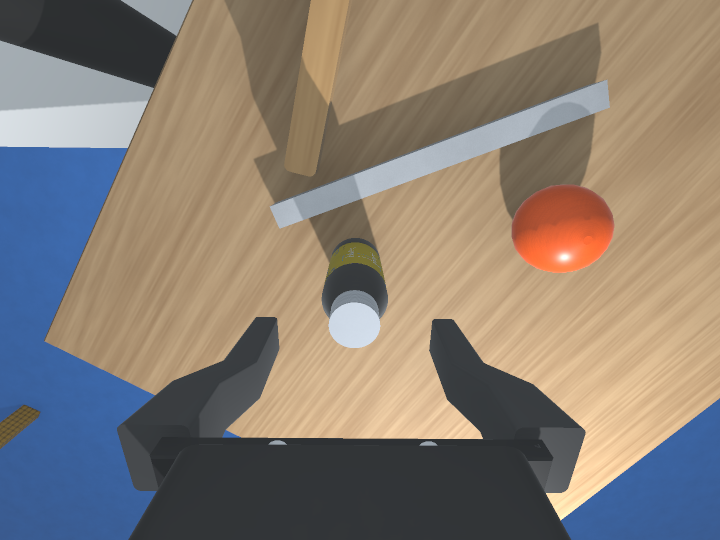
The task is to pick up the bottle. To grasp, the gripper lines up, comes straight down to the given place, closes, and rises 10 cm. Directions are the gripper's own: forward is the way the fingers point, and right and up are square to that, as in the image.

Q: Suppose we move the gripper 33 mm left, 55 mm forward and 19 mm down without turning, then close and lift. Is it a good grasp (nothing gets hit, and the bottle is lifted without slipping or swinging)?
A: No
